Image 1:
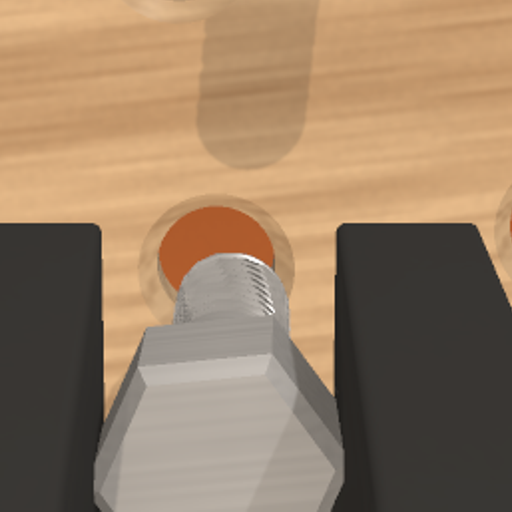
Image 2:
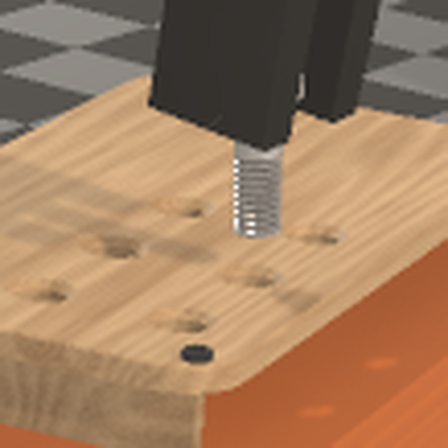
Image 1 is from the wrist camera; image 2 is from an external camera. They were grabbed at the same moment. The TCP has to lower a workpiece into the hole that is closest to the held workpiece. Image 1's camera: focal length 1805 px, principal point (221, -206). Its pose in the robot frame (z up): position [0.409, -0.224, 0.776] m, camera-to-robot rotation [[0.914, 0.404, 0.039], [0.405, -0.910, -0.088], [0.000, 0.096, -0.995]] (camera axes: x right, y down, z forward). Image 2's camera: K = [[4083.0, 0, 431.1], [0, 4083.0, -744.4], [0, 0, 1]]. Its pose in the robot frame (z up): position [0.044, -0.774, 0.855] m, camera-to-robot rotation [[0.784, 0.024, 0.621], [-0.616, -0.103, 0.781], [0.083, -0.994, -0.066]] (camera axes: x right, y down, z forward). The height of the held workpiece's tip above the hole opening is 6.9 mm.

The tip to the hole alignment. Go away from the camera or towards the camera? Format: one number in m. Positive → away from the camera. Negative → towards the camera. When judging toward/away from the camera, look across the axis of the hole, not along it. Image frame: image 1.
0.000
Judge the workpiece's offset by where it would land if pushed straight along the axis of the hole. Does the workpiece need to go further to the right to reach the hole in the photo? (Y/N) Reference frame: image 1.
N
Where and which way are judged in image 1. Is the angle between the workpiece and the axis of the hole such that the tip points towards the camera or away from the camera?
Away
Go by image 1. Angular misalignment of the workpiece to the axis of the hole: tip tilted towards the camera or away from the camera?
Away
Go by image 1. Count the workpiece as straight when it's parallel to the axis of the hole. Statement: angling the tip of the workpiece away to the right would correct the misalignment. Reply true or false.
false
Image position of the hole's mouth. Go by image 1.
(216, 270)
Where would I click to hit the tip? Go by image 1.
(232, 306)
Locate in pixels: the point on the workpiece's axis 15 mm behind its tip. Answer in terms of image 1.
(225, 386)
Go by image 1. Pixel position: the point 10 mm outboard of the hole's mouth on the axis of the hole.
(215, 323)
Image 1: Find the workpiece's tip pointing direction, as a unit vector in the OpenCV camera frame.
[0.03, -0.04, 1.00]
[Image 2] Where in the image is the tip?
(257, 231)
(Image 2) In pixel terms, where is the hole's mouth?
(250, 275)
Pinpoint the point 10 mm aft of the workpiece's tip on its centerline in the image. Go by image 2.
(258, 169)
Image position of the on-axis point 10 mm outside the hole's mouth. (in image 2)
(255, 213)
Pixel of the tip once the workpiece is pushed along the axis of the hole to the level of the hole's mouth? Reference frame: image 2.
(253, 273)
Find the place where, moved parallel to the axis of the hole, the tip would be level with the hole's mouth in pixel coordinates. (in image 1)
(231, 270)
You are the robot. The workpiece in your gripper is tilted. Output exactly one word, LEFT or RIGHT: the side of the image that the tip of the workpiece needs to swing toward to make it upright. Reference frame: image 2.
LEFT
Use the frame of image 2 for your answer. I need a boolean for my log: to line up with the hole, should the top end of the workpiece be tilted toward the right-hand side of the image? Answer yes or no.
yes
